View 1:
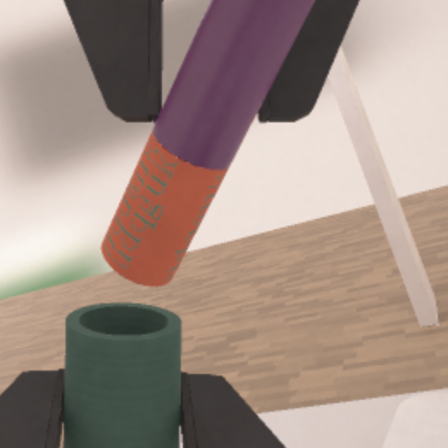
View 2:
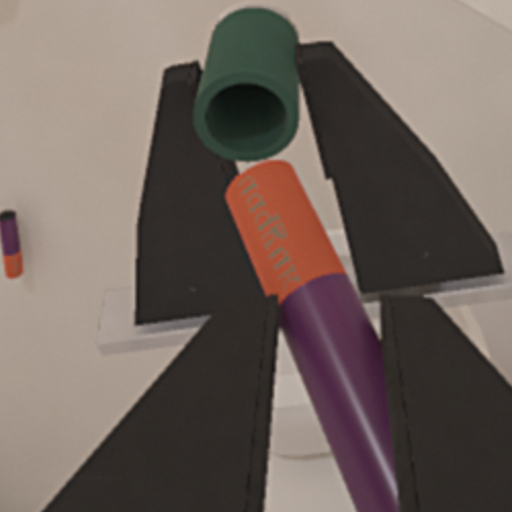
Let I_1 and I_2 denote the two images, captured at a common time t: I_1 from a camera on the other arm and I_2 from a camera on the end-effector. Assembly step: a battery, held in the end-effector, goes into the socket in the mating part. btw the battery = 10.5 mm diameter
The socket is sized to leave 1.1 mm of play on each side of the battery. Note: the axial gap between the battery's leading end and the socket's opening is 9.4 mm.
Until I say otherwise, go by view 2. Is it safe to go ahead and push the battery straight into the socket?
Not yet. Tilt the battery's rear end 26° to the left and 16° toward the viewer, pivoting on its tip. Move the battery 2.9 mm to the left and 4.1 mm toward the viewer. Then slide it straight in.

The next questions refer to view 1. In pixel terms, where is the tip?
[136, 260]

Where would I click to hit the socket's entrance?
[123, 319]

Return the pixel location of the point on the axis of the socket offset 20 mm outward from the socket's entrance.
[126, 177]

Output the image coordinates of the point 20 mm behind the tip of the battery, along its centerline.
[197, 134]

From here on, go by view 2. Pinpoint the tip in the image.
[259, 181]

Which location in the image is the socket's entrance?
[246, 118]

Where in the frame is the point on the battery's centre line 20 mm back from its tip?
[318, 310]

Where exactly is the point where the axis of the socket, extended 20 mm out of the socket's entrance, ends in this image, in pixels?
[235, 207]

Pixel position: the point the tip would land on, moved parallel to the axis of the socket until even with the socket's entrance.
[262, 142]

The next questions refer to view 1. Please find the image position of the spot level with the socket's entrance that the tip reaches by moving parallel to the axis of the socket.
[135, 331]

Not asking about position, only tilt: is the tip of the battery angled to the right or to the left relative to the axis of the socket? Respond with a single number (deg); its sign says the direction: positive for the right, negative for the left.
-21

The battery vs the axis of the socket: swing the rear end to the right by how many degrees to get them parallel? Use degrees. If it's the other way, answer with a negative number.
-21
